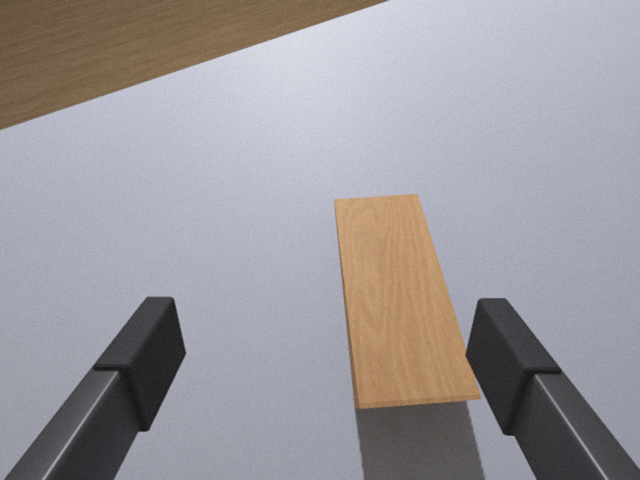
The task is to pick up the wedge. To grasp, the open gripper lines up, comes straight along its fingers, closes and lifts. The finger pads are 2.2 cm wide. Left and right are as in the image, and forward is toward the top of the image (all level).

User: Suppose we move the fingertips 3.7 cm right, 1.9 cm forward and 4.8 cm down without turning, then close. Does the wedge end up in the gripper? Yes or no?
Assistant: Yes

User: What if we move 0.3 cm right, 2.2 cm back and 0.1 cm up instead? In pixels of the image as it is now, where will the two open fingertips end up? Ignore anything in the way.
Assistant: [178, 398] and [495, 401]

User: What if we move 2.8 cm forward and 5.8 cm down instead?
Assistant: [231, 292] and [418, 293]

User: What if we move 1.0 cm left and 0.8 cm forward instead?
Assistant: [155, 302] and [436, 303]

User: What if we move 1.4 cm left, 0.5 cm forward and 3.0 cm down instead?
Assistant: [177, 327] and [407, 328]

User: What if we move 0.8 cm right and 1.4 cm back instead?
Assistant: [200, 369] and [504, 372]

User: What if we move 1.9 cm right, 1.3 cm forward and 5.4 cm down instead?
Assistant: [266, 319] and [464, 320]

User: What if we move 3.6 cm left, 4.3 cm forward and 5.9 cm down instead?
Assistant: [168, 265] and [347, 266]

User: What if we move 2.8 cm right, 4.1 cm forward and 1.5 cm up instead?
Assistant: [264, 197] and [549, 197]
